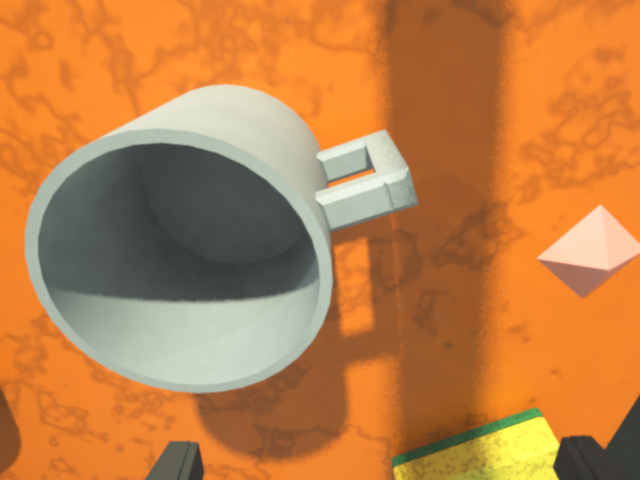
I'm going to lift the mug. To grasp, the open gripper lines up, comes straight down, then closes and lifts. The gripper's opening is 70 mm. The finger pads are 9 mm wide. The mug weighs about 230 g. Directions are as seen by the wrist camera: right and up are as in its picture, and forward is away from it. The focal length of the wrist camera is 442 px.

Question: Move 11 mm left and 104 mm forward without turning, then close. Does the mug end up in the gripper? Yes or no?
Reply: No
